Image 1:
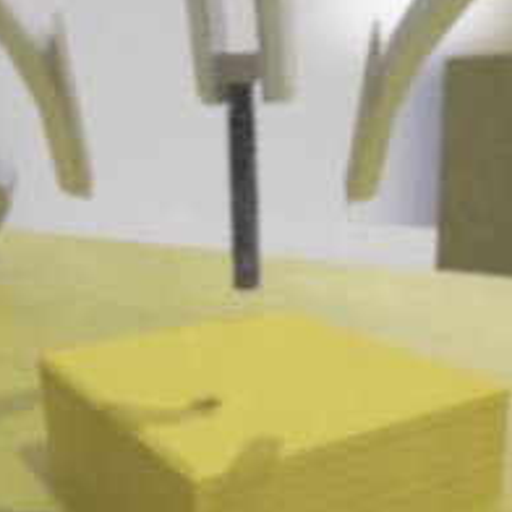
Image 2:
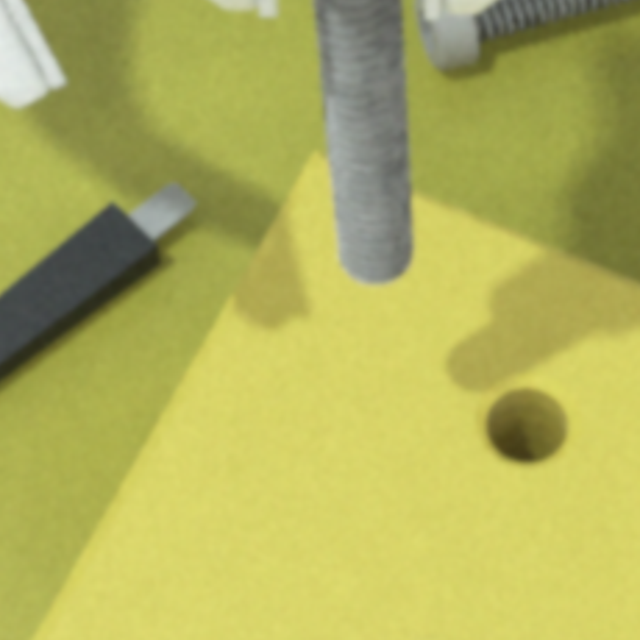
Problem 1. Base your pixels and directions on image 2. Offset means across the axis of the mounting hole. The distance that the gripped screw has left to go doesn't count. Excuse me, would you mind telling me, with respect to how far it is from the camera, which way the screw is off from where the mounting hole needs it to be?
Too far from the camera
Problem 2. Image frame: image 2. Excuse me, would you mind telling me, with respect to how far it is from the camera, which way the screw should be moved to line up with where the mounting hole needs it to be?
Nearer the camera
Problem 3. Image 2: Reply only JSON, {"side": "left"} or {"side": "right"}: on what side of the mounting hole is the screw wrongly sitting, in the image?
{"side": "left"}
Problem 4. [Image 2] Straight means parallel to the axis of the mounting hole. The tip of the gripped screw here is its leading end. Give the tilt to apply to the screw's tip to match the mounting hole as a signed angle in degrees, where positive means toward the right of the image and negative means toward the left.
-2°
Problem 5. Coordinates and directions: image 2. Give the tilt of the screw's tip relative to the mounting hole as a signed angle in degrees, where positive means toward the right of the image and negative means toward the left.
+2°
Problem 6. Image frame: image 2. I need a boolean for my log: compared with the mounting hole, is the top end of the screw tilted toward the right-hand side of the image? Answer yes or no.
no
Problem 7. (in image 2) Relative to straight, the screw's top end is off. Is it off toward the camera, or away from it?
away
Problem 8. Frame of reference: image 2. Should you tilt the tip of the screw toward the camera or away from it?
away
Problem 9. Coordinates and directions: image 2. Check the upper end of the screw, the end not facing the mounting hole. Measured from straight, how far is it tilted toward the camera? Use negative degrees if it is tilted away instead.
-3°
